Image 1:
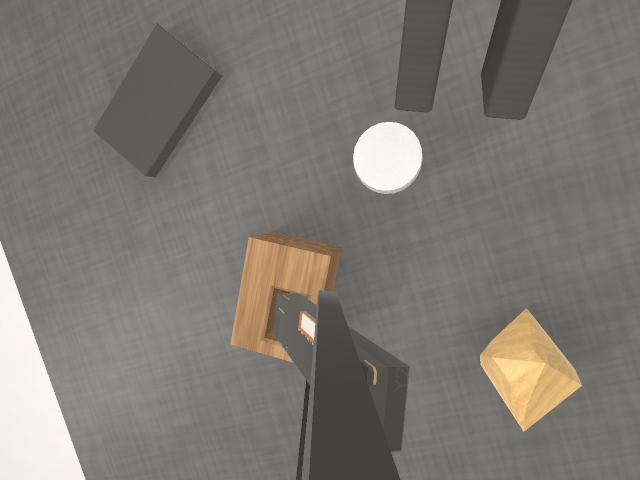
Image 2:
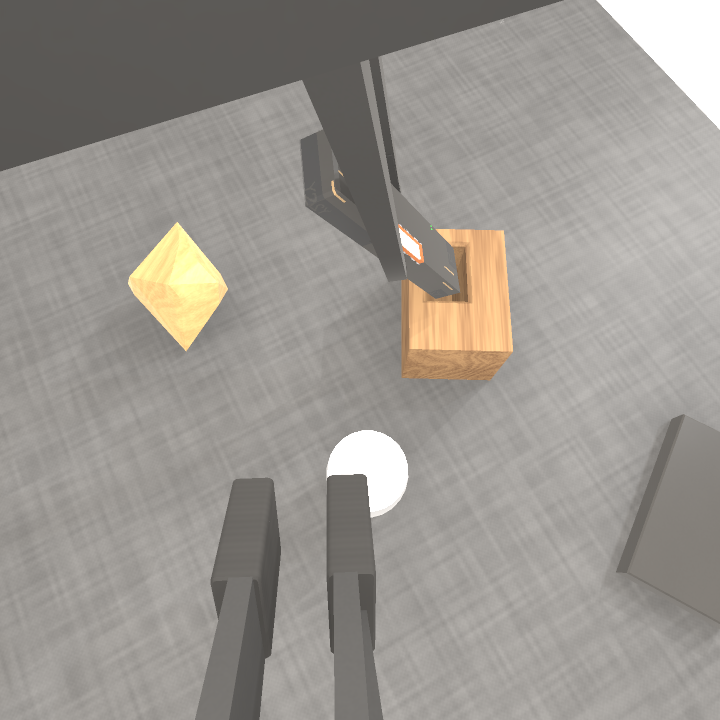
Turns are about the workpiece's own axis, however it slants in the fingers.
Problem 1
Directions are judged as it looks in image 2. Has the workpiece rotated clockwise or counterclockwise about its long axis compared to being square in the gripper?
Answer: Clockwise
